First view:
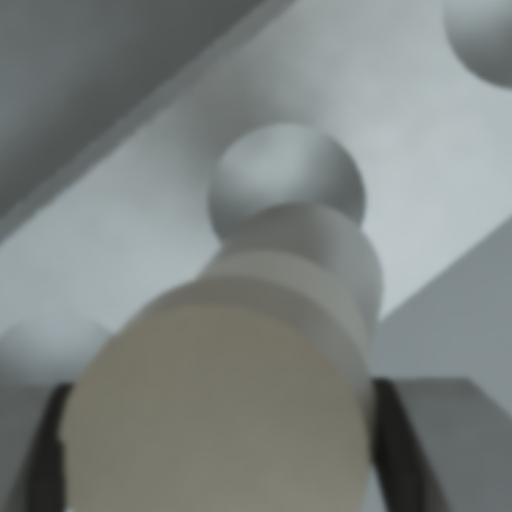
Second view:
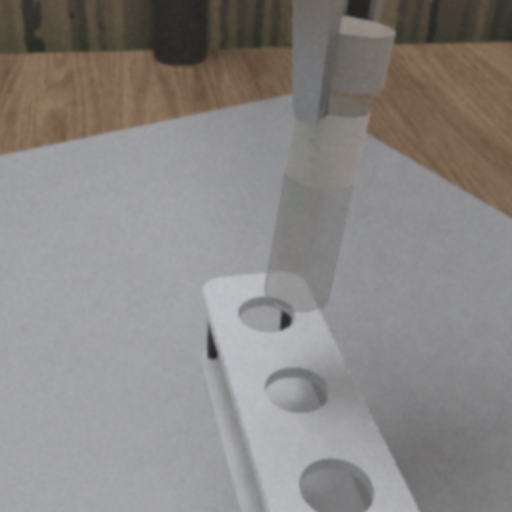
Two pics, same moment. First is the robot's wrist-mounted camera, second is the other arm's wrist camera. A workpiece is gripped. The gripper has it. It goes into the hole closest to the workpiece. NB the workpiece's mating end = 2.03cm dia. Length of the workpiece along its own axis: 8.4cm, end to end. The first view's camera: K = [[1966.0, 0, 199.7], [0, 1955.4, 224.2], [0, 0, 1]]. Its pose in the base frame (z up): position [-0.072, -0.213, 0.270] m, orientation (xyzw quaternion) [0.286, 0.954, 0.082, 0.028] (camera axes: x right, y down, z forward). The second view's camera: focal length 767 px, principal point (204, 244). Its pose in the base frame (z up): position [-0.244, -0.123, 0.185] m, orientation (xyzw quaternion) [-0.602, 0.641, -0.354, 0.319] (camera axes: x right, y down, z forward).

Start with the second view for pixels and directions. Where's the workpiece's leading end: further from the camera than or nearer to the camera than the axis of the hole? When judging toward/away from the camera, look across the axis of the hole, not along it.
Further
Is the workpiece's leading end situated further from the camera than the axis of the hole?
Yes
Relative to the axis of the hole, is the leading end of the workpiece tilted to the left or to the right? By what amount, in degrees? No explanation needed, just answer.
5 deg left
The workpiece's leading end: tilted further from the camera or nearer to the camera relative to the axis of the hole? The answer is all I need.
Nearer
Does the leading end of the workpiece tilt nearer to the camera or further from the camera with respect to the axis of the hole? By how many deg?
6 deg nearer
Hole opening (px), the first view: (287, 202)
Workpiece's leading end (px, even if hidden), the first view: (299, 284)
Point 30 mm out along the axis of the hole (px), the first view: (296, 241)
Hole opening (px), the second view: (296, 389)
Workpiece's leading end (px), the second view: (295, 296)
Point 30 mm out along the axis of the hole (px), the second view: (304, 319)
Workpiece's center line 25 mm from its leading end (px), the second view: (309, 224)
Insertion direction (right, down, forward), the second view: [-0.02, 0.84, 0.55]
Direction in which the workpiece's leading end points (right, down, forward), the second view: [-0.11, 0.88, 0.47]
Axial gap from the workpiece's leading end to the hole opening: 37.9 mm
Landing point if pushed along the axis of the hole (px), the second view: (286, 385)
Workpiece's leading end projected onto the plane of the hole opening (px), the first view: (287, 229)
